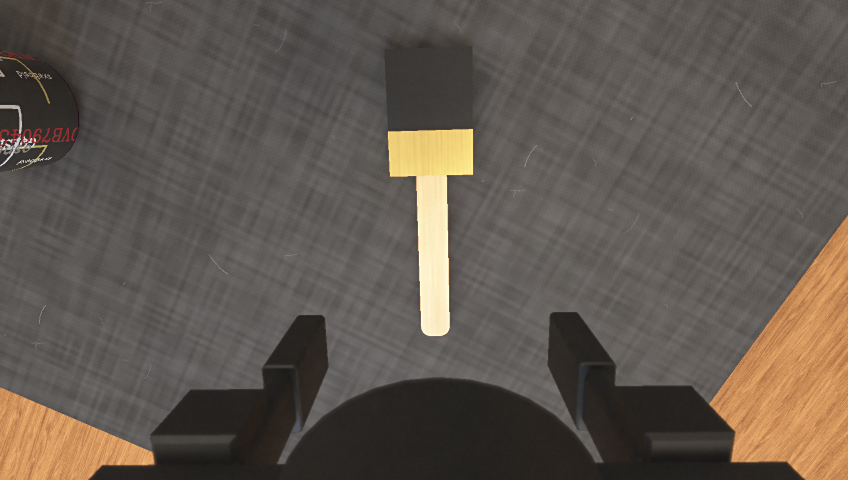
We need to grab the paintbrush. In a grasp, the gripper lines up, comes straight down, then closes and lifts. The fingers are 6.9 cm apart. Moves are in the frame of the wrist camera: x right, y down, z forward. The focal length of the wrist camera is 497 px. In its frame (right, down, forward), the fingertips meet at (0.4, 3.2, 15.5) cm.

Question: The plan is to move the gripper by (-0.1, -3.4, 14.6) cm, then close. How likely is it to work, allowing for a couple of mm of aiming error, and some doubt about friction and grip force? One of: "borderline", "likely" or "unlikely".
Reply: borderline

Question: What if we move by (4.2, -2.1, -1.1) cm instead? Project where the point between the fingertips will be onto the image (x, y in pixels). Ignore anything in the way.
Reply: (582, 278)

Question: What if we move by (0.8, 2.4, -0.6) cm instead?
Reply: (464, 426)

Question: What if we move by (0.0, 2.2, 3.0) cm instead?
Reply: (435, 384)
